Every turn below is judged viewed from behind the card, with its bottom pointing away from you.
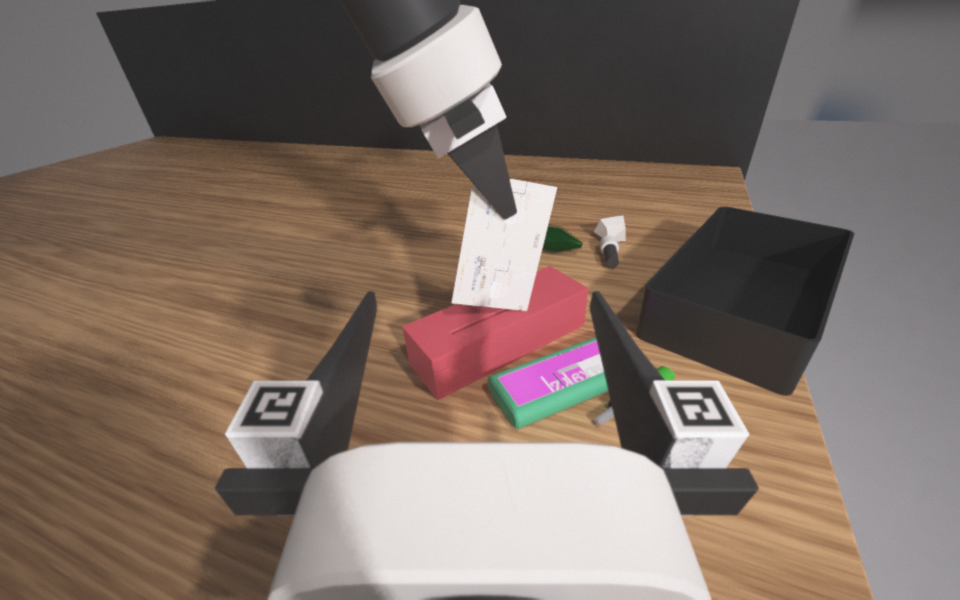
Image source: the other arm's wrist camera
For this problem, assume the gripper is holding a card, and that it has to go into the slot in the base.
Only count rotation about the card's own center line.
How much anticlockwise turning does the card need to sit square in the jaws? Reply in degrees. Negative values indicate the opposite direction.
2.3
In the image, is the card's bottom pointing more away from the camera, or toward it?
away
